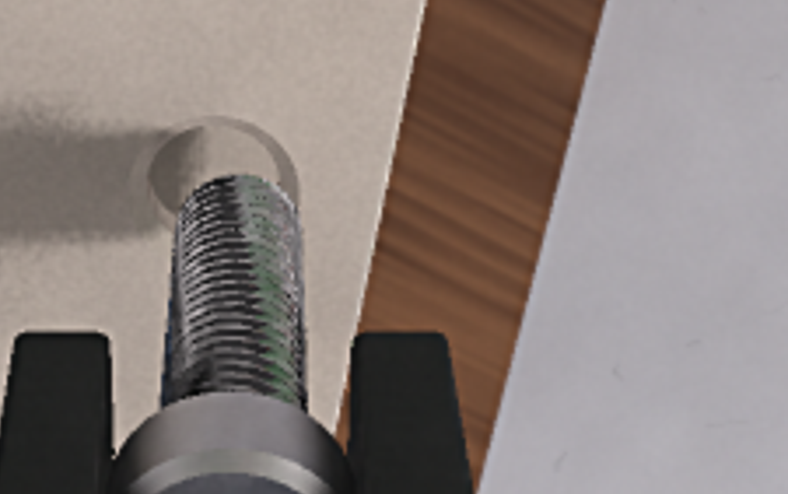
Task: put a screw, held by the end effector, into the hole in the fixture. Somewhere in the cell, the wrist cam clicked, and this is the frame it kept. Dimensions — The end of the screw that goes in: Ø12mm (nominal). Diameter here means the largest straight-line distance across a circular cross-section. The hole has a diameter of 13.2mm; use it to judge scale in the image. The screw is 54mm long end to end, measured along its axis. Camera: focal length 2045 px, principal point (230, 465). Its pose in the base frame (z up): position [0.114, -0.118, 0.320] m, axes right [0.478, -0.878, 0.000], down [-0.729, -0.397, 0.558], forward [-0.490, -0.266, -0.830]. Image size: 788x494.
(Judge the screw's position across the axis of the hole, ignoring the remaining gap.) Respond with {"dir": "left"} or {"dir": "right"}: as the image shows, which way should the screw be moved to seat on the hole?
{"dir": "left"}
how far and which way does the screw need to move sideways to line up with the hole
2.4 mm left
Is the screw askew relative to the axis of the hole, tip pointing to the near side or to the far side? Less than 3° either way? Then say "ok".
ok
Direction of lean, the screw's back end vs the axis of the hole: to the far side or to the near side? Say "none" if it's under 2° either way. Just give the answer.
none
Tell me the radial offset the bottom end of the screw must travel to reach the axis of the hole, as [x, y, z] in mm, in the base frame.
[-2.7, 1.3, 0.0]
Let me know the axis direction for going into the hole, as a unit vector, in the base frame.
[0.00, 0.00, -1.00]
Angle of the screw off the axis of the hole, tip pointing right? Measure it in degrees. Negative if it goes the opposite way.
0.8
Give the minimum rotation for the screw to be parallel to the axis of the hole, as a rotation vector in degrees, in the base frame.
[1, -1, 0]
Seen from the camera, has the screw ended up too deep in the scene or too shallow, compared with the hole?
Too shallow
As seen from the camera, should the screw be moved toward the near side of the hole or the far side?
far
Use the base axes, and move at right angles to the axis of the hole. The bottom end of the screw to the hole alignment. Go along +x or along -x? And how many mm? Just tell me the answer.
2.7 mm -x
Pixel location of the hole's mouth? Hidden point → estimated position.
(213, 195)
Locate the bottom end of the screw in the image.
(238, 228)
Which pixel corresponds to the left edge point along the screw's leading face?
(176, 227)
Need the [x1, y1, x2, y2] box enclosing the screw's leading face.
[176, 172, 300, 283]
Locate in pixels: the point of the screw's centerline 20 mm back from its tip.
(235, 333)
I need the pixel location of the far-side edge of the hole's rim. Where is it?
(213, 255)
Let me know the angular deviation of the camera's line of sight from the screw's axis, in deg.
26.3
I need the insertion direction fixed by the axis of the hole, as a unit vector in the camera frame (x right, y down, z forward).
[0.00, -0.56, 0.83]
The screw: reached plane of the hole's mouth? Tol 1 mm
No
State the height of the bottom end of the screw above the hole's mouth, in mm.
10.5
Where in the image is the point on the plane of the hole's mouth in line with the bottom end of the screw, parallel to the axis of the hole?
(238, 178)
